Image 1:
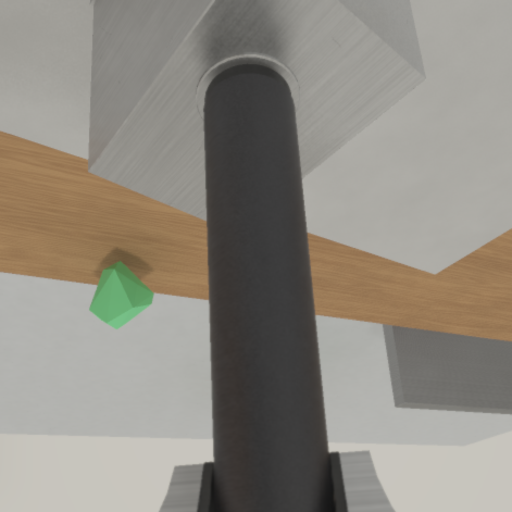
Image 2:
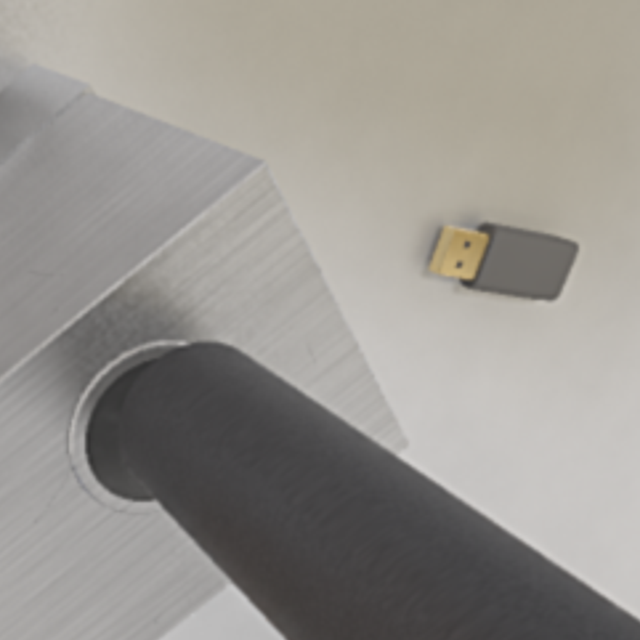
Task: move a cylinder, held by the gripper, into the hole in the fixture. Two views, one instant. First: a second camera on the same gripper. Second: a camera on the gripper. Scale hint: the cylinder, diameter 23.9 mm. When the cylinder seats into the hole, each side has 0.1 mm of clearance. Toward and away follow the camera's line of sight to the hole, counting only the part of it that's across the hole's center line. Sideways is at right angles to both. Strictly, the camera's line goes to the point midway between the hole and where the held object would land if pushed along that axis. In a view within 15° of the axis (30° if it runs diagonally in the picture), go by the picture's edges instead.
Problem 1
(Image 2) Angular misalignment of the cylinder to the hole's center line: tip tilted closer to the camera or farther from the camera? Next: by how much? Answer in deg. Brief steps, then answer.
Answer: If it were straight, the cylinder would be seen about 34° from end-on
It's seen about 33° from end-on
Its rear end leans 34 - 33 = 1° closer to the camera, so its tip points farther from the camera
Answer: 1° farther

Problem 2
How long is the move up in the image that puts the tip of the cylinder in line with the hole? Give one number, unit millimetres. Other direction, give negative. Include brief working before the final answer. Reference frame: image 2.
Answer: Tip at (193, 421), hole at (157, 432)
Gap along the axis ≈ 9.6 mm
Pushed straight in, it lands at (167, 397)
Its miss has a component of 32.1 px up in the image
Scale that way ≈ 6.61 px/mm
Offset = 32.1 / 6.61 = 4.9 mm
Answer: -4.9
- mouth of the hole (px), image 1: (248, 102)
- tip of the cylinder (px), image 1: (249, 113)
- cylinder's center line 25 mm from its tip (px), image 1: (254, 192)
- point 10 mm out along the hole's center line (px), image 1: (250, 131)
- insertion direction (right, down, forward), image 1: [-0.08, -0.95, 0.31]
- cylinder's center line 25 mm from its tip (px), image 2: (274, 490)
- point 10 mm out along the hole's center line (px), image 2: (183, 457)
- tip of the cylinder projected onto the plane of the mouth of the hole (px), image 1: (247, 85)
